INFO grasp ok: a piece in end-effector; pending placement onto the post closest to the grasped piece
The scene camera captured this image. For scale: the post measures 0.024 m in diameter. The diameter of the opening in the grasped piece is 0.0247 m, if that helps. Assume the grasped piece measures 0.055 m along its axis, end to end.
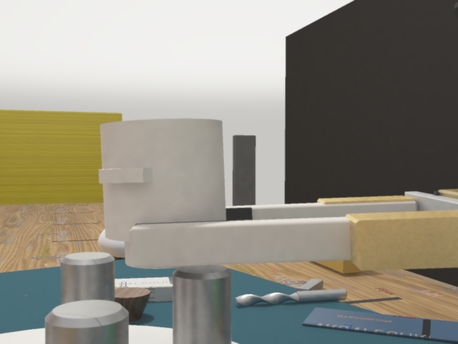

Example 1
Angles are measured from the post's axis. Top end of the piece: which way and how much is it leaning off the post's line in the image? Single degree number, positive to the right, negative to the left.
-2.4°
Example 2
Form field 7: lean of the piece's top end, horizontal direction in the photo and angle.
Left, 2.4°
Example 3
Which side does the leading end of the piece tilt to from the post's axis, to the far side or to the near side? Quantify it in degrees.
near side, 0.3°
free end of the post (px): (202, 268)
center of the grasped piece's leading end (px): (167, 260)
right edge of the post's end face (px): (226, 267)
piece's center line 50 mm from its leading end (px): (162, 137)
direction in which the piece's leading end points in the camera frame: [0.04, 1.00, 0.02]
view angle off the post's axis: 78.6°
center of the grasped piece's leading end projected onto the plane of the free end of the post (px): (167, 267)
